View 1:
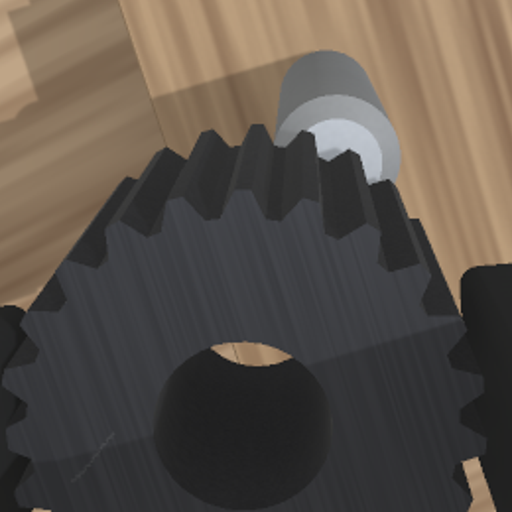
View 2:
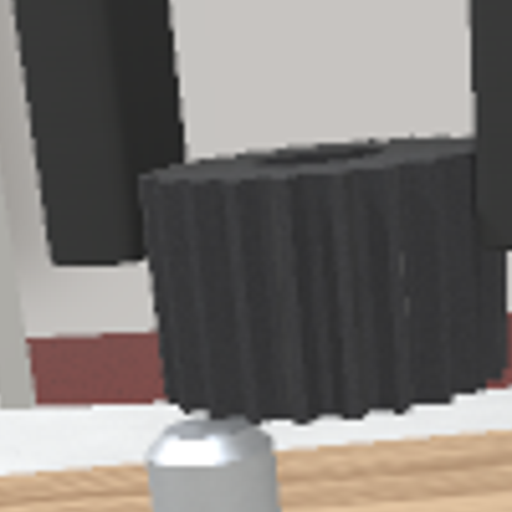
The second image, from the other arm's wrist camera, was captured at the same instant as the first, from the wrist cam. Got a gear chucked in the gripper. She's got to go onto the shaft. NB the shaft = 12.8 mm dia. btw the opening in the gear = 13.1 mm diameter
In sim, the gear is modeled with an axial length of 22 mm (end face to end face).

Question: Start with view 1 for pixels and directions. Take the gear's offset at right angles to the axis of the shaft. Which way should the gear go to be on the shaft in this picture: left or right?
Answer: right

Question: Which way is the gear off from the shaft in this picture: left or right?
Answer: left

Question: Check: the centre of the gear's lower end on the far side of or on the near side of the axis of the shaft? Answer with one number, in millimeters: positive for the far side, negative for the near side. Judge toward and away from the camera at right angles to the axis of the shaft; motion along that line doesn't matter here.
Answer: 13.6

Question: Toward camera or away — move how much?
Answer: 13.6 mm toward the camera.
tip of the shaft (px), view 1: x=337, y=163
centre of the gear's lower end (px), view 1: x=257, y=302
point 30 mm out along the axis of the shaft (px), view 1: x=357, y=283
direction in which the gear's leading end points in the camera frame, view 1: [0.01, -0.13, 0.99]
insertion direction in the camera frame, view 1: [0.01, -0.13, 0.99]
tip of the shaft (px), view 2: x=207, y=427
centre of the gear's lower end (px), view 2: x=335, y=377
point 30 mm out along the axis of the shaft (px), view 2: x=171, y=110
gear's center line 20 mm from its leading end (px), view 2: x=319, y=178
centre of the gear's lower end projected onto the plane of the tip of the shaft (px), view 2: x=336, y=394
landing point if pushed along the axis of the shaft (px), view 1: x=258, y=295

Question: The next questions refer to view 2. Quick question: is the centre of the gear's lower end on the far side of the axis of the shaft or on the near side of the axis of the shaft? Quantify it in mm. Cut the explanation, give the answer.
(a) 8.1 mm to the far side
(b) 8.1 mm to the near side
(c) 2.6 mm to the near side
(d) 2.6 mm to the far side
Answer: a

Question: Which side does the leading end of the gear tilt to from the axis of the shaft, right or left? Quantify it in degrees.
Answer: 0 degrees
